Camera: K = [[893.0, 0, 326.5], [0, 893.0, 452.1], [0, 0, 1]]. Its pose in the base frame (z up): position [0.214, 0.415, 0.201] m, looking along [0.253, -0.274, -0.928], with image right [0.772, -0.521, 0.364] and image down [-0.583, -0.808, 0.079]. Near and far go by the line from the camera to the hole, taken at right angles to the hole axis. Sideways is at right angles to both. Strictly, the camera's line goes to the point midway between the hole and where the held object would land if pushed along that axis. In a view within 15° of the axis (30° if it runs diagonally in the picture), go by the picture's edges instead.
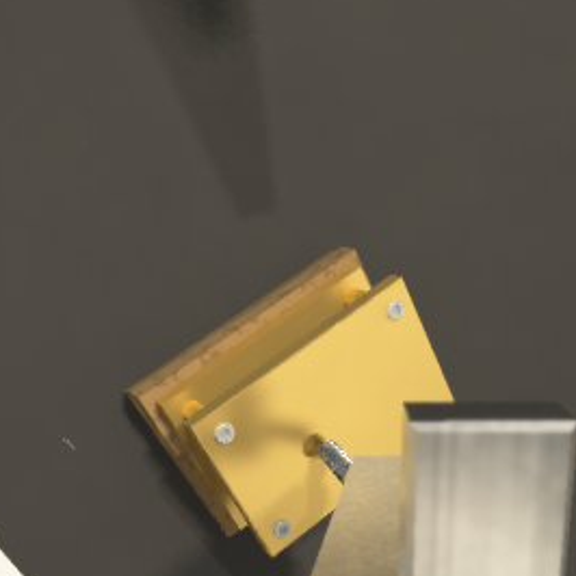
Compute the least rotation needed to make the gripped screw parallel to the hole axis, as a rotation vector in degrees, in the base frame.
[-1, 11, 3]

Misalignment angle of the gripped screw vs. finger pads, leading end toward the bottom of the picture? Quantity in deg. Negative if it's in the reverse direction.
-8

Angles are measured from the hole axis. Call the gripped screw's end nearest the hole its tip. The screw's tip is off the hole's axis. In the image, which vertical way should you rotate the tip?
Down

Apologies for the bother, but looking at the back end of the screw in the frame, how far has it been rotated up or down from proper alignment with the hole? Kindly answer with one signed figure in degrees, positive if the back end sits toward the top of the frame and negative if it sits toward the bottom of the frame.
-10°

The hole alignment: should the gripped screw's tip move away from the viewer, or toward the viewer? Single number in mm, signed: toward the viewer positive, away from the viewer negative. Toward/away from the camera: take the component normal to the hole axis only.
0.1

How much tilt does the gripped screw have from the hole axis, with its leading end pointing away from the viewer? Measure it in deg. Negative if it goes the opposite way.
4

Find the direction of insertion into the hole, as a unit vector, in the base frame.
[0.00, 0.26, -0.96]

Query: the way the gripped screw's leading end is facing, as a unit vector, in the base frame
[0.19, 0.27, -0.94]
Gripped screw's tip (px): (328, 449)
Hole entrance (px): (314, 447)
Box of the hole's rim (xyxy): [304, 436, 324, 457]
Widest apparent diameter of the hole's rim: 23 px
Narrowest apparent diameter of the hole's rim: 19 px
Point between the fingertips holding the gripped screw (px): (376, 497)
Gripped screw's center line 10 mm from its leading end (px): (343, 468)
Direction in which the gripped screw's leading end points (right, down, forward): [-0.34, -0.41, 0.85]
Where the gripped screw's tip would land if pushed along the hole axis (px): (316, 443)
